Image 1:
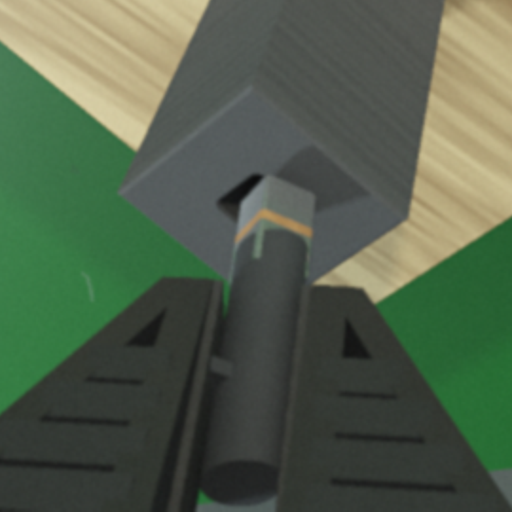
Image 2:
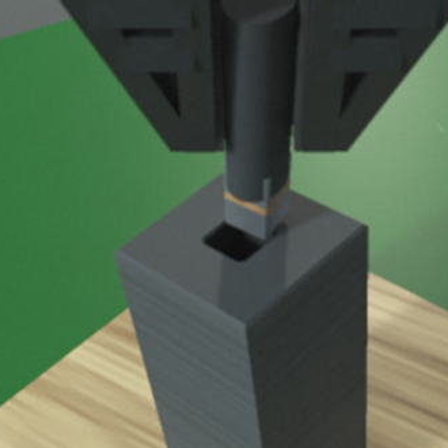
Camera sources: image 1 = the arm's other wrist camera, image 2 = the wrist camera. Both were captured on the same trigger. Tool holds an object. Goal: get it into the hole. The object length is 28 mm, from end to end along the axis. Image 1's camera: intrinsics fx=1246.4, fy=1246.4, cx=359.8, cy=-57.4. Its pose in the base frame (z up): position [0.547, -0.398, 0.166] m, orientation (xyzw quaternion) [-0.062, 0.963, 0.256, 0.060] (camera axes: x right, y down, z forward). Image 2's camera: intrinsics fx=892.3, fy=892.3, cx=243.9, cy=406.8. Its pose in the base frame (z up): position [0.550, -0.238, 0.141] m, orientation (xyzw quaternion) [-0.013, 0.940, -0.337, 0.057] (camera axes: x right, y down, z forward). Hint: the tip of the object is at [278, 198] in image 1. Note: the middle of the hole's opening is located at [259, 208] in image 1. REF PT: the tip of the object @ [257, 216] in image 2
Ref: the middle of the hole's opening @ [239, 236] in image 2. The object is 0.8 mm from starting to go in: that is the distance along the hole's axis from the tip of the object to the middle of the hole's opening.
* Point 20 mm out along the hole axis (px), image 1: [206, 371]
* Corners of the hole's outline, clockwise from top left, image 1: [216, 204], [257, 173], [303, 212], [262, 242]
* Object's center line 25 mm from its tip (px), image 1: [246, 451]
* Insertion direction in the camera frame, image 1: [0.15, -0.49, 0.86]
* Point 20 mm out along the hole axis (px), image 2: [217, 69]
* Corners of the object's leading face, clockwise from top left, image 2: [248, 191], [289, 210], [265, 241], [224, 222]
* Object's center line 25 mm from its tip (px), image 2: [260, 21]
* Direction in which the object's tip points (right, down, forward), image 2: [0.00, 0.49, 0.87]
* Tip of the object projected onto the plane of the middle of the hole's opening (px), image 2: [257, 222]
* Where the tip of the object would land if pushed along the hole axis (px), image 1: [280, 192]
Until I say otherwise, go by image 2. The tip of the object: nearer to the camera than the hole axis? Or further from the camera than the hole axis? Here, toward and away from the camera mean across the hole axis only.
Further
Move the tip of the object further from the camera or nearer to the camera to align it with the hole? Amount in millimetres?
Nearer, 2.1 mm
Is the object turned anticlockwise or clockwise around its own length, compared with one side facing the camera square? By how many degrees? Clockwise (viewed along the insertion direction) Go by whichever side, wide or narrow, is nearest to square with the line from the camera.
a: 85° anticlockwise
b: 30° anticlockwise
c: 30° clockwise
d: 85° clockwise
c
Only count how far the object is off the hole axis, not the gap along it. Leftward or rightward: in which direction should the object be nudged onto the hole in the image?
Leftward
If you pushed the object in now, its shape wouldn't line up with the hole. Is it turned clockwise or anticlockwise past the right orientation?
It's turned anticlockwise past it.
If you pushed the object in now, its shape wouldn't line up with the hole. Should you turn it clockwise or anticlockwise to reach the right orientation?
Turn it clockwise.
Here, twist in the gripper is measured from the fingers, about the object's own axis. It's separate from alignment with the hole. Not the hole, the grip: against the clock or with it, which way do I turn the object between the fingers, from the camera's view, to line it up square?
against
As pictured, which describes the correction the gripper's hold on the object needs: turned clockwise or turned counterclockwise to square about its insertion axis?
It needs to be turned counterclockwise.
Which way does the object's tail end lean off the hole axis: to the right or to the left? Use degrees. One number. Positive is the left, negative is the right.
-5
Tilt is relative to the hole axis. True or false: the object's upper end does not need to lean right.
true
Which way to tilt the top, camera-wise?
Away from the camera.
